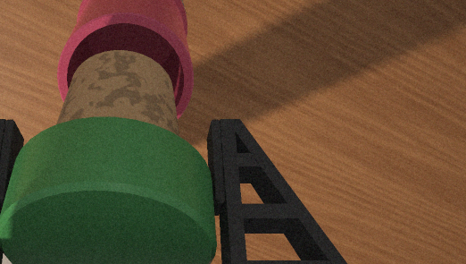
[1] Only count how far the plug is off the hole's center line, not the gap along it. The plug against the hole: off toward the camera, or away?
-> away

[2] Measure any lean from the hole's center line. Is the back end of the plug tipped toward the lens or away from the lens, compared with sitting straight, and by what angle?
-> Away from the lens, 19°
